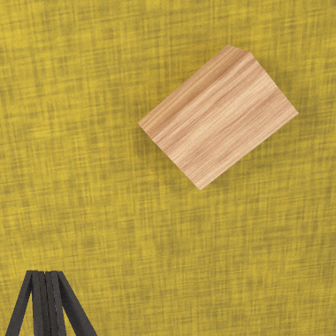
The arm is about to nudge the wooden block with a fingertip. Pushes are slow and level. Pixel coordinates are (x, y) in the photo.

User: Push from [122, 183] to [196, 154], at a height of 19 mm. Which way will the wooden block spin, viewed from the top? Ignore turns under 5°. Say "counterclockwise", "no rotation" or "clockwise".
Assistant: counterclockwise

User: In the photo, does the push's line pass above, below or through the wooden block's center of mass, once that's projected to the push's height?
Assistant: Below it
